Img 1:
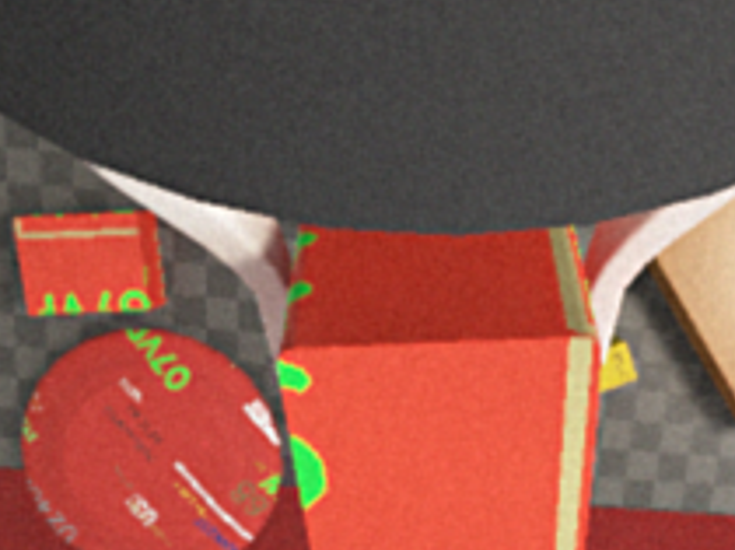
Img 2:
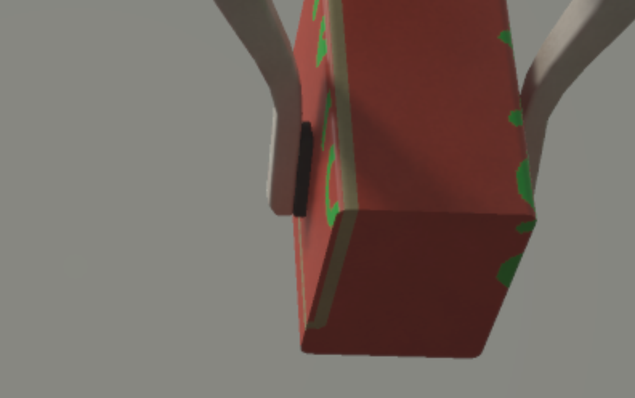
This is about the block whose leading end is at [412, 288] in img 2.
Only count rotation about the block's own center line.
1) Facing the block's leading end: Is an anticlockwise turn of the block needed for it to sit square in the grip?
Yes
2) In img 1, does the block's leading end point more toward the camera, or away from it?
Away
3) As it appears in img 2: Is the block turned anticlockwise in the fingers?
No
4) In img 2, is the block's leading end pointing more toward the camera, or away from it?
Toward
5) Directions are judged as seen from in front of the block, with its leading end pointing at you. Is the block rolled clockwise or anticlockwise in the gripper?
Clockwise
